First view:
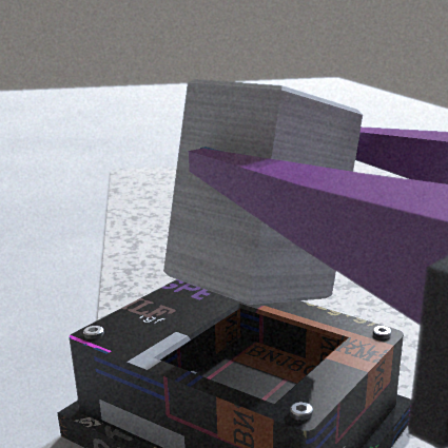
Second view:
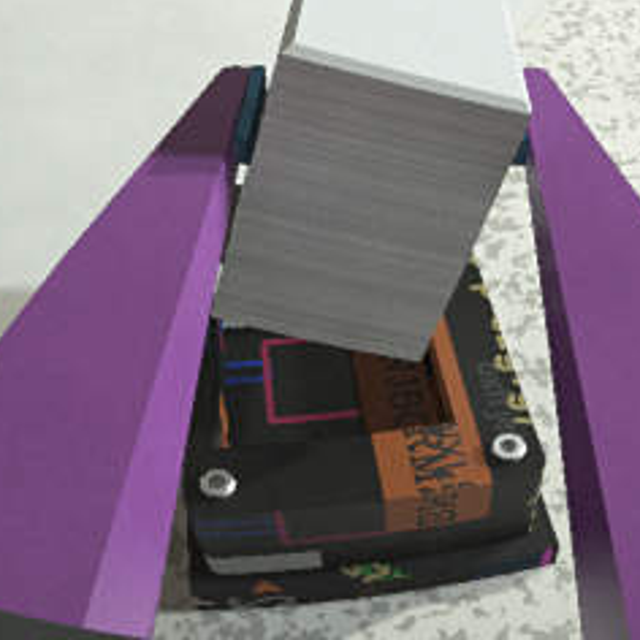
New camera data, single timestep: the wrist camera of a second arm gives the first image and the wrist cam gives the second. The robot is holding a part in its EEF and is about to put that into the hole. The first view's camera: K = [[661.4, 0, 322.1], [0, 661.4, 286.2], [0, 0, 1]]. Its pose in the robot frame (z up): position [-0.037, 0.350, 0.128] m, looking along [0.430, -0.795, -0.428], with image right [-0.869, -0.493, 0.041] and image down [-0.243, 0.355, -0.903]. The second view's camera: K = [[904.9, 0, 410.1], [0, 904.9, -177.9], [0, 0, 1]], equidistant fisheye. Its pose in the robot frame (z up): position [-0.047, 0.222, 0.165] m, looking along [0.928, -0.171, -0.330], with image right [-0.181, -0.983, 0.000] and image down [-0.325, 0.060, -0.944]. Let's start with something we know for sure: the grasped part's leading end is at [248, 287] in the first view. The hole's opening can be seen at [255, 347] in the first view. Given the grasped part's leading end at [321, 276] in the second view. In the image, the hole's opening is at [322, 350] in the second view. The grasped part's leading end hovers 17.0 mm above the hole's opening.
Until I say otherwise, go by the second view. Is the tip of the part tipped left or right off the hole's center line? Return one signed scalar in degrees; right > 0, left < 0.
-17
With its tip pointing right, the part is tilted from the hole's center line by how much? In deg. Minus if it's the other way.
-17
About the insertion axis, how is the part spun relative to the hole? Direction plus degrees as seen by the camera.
CW 10°
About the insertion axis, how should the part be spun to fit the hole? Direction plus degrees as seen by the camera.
CCW 10°
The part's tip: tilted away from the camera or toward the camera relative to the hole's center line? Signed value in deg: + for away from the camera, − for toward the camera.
-2
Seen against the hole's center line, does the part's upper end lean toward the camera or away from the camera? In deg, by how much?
2° away
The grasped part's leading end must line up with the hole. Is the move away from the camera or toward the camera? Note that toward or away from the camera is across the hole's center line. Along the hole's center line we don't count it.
toward
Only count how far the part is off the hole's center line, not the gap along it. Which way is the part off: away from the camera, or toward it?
away
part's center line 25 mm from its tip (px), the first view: [262, 196]
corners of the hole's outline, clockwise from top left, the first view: [158, 357], [240, 305], [344, 337], [274, 400]
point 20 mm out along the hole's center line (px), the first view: [254, 282]
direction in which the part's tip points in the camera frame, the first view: [-0.16, 0.97, 0.17]
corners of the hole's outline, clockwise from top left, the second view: [214, 284], [408, 265], [448, 419], [221, 444]
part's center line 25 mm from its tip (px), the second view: [360, 164]
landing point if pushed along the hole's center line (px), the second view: [327, 337]
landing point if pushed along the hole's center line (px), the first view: [249, 342]
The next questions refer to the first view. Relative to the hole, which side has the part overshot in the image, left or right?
Left
